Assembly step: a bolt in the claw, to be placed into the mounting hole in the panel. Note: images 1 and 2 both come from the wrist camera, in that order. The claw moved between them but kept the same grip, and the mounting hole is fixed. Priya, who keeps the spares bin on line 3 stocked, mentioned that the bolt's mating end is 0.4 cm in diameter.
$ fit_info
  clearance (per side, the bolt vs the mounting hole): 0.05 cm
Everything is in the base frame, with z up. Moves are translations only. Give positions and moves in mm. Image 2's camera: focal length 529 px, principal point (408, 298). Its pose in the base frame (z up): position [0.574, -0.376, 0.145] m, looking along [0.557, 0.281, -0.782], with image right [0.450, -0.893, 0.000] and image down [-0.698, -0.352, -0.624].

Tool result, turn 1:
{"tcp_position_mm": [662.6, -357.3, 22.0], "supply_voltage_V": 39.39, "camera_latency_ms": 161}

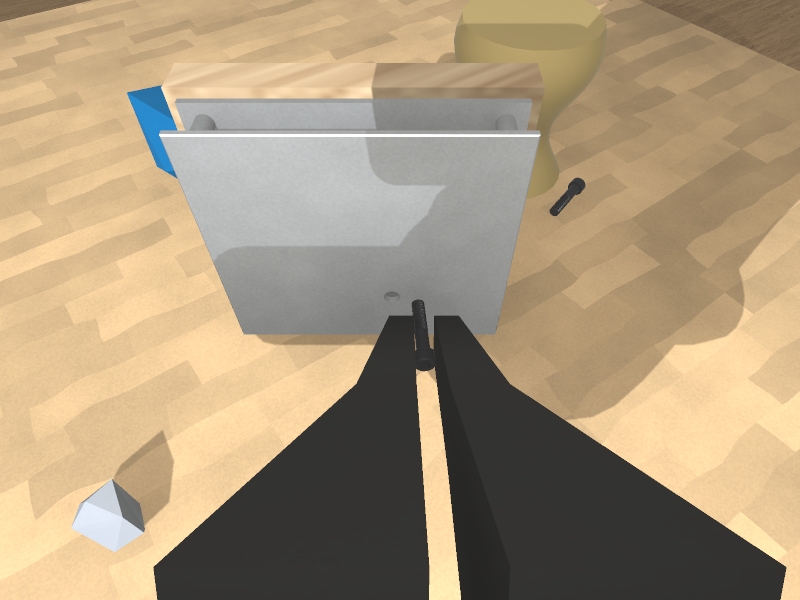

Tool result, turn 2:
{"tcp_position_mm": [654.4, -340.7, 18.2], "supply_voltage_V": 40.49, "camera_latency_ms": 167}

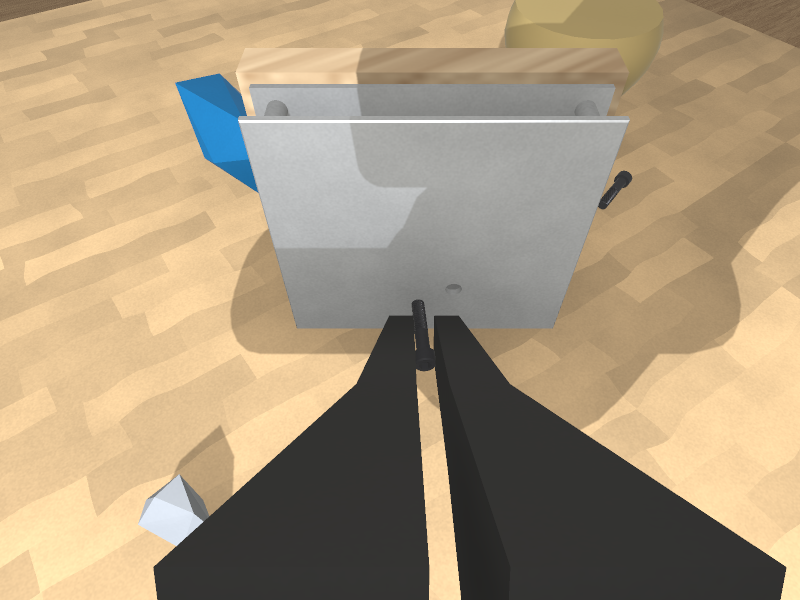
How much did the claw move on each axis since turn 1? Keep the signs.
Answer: [-8.2, 16.6, -3.8]
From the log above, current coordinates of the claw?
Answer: [654.4, -340.7, 18.2]
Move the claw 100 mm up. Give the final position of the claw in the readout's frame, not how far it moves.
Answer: [654.4, -340.7, 118.2]
